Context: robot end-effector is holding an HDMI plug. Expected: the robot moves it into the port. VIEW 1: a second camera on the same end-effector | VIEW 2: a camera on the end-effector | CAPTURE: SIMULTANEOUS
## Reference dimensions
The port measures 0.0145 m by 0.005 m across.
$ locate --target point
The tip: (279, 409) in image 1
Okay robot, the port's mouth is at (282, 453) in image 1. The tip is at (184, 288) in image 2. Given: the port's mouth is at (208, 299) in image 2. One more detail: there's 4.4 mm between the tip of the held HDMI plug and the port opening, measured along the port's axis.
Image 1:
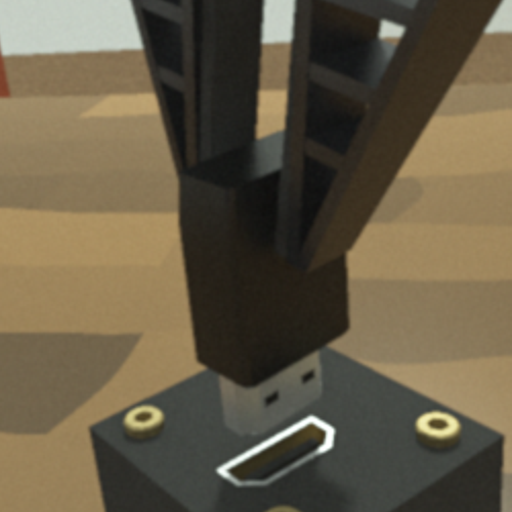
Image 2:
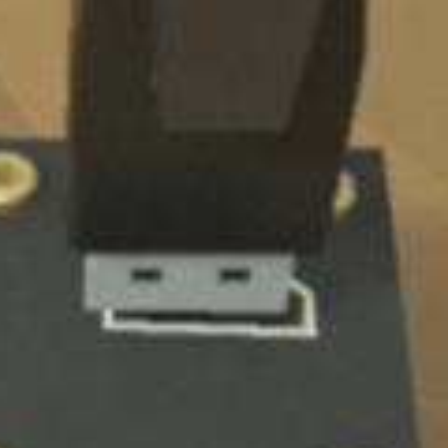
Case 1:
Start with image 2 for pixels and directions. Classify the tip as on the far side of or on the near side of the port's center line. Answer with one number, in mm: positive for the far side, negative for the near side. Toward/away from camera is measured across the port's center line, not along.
-3
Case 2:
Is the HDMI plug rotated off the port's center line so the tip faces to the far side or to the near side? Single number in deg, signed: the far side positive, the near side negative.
-1
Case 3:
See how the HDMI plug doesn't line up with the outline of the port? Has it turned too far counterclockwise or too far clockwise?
counterclockwise
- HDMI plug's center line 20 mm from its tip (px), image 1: (267, 266)
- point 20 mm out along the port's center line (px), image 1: (270, 311)
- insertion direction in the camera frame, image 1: [0.12, 0.90, 0.42]
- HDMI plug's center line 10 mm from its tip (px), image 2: (194, 196)
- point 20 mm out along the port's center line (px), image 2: (227, 117)
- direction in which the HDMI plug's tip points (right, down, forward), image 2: [0.00, 0.70, 0.72]
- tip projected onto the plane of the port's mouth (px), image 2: (181, 324)
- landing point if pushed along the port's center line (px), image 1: (281, 438)
